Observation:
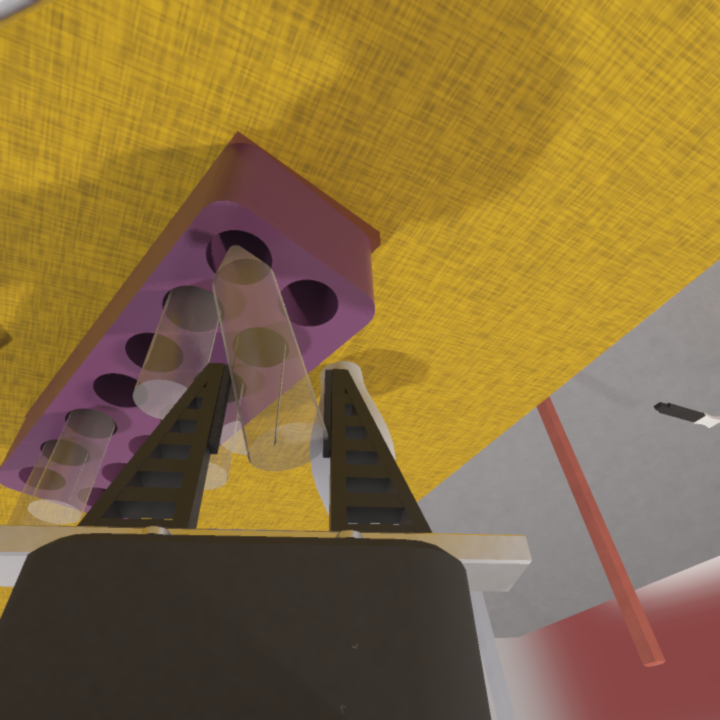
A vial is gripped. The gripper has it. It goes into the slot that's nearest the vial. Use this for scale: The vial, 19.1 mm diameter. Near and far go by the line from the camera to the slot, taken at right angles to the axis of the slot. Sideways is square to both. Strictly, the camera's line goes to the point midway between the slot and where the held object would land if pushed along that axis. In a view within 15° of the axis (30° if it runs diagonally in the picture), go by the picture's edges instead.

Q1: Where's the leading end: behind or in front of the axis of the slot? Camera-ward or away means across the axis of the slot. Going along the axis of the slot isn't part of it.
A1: in front

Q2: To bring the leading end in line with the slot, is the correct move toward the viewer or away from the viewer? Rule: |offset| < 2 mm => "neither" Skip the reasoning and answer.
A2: away

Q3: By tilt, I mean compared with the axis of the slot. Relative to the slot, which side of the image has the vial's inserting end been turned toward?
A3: Left

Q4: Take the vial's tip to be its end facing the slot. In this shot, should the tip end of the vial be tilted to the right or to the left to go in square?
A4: It should be tilted to the right.

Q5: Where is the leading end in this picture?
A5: [235, 251]

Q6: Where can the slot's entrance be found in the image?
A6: [239, 258]

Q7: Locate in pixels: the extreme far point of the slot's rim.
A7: [233, 283]

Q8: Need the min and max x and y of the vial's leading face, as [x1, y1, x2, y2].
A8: [228, 245, 242, 257]

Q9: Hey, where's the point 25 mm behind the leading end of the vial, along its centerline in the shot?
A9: [249, 301]

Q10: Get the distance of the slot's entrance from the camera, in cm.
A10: 18.3 cm

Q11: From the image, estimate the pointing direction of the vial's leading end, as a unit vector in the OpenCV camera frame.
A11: [-0.31, -0.71, 0.63]

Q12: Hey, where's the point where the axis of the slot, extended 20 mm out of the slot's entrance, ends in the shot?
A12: [230, 296]

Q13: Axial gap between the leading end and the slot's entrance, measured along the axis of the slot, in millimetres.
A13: 1 mm

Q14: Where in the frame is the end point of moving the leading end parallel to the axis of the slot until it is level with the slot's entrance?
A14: [236, 249]
